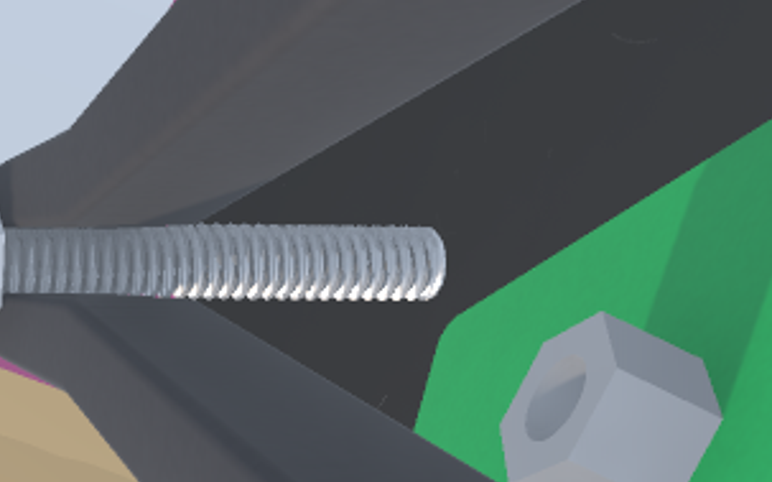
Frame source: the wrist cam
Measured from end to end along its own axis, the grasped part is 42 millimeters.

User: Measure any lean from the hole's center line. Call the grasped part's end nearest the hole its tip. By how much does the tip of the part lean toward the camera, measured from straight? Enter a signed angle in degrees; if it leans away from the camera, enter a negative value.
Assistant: -13.5°
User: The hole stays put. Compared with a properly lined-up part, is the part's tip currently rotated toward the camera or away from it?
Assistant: The tip is rotated 13.5° away from the camera.
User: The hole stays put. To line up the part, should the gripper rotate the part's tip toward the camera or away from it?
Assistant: Rotate the tip 13.5° toward the camera.
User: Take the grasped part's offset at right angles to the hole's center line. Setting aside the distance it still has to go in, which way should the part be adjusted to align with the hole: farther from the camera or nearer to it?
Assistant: Nearer
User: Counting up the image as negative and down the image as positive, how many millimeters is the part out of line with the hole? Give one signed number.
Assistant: -5.1 mm
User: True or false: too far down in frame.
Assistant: False
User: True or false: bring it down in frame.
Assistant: True
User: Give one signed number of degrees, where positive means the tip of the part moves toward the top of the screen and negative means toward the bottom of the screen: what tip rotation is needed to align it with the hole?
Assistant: -23.4
